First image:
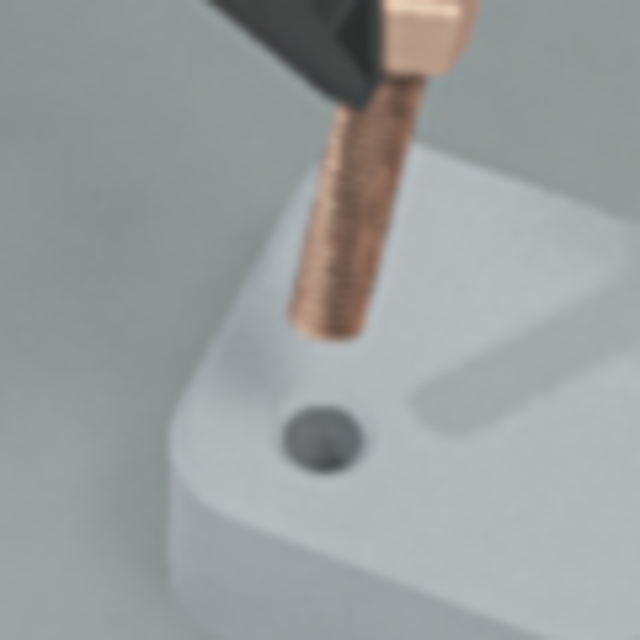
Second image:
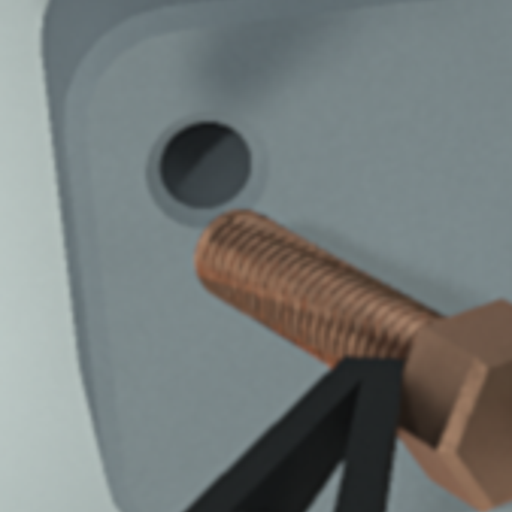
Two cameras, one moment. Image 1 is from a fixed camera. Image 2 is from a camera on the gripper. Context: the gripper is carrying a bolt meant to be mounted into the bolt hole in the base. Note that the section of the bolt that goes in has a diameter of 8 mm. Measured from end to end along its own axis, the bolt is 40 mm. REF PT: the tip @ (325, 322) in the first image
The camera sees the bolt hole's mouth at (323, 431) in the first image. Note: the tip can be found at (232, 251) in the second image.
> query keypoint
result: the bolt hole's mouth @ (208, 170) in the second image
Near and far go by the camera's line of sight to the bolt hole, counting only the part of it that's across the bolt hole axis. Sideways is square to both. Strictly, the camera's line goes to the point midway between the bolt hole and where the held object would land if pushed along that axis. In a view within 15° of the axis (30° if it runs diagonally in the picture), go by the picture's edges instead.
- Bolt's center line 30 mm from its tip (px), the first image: (389, 60)
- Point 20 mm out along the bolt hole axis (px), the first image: (331, 317)
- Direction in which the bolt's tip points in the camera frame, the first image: [-0.22, 0.82, 0.53]
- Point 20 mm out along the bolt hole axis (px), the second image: (243, 253)
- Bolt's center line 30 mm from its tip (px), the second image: (445, 376)
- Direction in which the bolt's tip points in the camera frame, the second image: [-0.55, -0.31, 0.78]
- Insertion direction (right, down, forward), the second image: [-0.18, -0.38, 0.91]
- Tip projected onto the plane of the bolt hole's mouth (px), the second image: (197, 168)
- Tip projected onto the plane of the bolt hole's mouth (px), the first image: (317, 436)
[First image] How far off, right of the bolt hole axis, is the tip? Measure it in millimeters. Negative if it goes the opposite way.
-1
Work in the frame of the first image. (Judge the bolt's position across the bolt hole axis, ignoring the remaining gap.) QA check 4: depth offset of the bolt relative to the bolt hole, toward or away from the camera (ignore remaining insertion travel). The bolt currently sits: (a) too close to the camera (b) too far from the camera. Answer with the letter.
a
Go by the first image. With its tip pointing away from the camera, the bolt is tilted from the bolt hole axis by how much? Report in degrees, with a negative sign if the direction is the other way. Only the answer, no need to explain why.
-21
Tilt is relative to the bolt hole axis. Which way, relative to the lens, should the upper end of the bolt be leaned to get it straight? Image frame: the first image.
Toward the lens
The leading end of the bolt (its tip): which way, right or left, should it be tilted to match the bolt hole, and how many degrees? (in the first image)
Right, 8°
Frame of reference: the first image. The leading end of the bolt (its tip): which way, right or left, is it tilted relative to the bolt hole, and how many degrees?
Left, 8°
